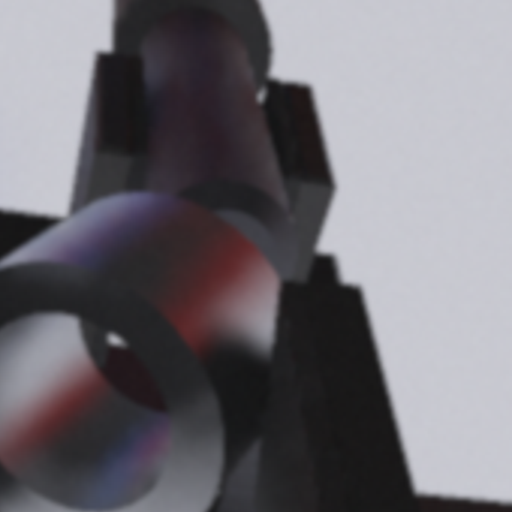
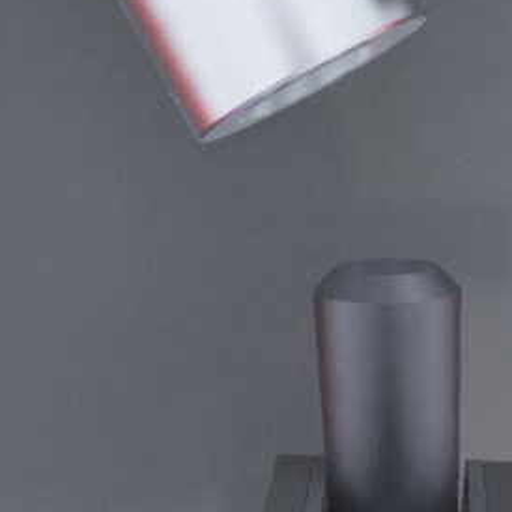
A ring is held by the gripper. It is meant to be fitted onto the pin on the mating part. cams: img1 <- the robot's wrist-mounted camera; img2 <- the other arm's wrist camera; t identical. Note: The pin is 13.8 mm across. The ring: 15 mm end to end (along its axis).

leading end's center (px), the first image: [162, 329]
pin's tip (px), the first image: [222, 262]
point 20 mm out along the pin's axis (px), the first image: [239, 380]
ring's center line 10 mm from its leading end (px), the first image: [104, 384]
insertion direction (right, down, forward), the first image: [-0.05, -0.48, 0.87]
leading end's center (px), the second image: [313, 82]
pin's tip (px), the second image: [386, 266]
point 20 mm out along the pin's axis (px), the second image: [378, 7]
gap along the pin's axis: 14.8 mm
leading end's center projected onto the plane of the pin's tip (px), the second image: [325, 265]
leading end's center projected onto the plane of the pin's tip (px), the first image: [158, 247]
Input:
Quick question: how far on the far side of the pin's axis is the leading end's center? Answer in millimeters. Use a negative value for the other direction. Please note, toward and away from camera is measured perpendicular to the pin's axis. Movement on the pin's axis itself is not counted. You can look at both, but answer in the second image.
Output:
0.8
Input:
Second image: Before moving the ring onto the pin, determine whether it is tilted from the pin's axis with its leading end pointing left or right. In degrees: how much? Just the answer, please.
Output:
25 deg right
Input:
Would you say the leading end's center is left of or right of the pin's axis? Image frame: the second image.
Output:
left
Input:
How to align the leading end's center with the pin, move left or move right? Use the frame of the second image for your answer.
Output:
right
